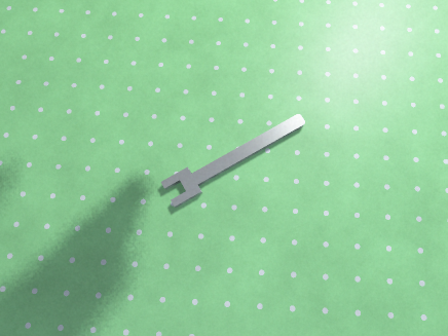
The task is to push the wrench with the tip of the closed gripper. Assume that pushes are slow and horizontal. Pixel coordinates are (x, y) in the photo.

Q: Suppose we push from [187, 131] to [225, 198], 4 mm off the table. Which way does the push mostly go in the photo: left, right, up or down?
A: down

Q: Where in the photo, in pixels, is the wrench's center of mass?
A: [230, 159]

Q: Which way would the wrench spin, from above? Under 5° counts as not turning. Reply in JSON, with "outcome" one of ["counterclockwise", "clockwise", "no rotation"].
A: {"outcome": "counterclockwise"}
